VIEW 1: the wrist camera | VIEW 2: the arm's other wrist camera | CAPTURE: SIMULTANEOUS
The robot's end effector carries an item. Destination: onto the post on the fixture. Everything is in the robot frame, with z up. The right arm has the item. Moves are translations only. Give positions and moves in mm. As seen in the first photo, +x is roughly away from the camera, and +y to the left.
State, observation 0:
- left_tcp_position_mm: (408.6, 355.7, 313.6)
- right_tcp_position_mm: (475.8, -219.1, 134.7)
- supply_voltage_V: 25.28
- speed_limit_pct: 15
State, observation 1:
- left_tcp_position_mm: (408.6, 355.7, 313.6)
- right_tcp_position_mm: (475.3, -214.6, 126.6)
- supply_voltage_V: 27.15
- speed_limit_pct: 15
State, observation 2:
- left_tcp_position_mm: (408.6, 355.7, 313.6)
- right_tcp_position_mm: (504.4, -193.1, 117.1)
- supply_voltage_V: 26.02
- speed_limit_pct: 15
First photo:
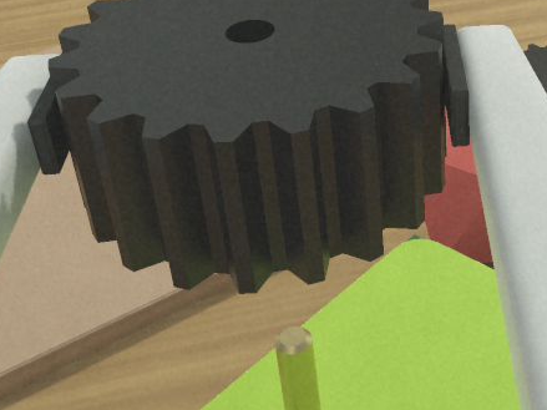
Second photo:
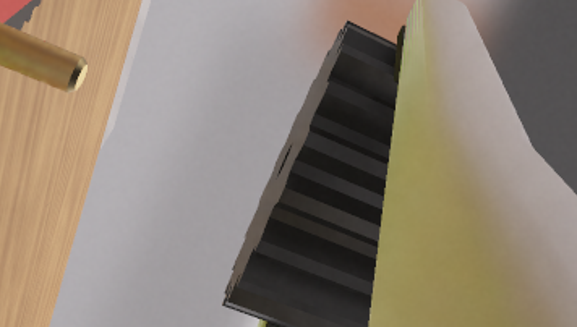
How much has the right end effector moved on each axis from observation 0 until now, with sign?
(28.6, 26.0, -17.6)
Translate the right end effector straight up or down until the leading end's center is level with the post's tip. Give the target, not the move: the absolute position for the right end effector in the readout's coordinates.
(504.4, -193.1, 88.3)
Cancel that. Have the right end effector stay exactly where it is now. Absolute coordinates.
(504.4, -193.1, 117.1)
